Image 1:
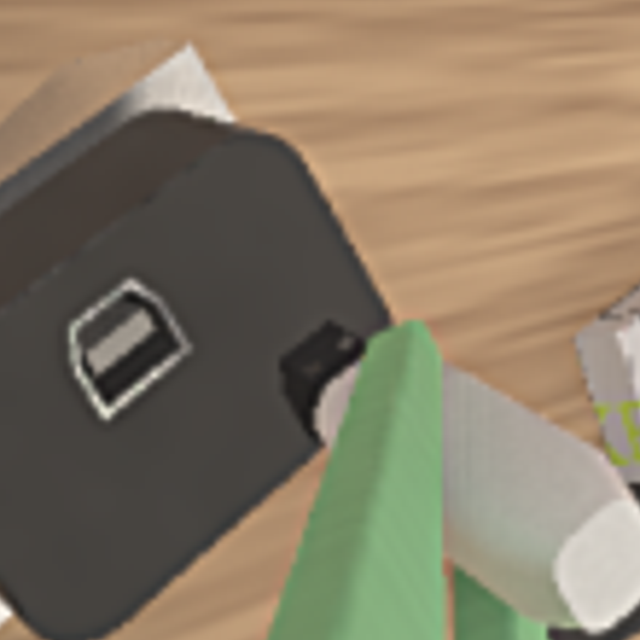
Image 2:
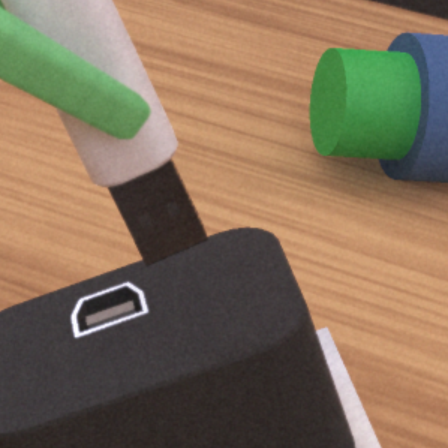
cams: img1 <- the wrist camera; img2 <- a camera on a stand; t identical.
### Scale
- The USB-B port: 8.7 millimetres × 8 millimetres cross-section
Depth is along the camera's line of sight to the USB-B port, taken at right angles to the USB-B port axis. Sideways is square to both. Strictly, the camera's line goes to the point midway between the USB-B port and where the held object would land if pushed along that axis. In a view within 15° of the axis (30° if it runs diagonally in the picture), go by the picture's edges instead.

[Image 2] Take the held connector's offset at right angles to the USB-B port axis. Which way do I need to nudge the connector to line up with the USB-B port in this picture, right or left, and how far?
Left, 11 mm
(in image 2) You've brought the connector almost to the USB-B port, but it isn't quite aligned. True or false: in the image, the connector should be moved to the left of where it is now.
True
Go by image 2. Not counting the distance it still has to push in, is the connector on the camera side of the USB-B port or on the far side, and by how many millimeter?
On the camera side, 10 mm.
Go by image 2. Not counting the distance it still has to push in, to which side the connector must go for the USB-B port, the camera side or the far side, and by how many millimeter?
To the far side, 10 mm.
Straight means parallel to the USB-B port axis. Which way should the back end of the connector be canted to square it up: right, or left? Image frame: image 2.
It should be canted right.
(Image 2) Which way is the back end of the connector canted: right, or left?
It's canted left.
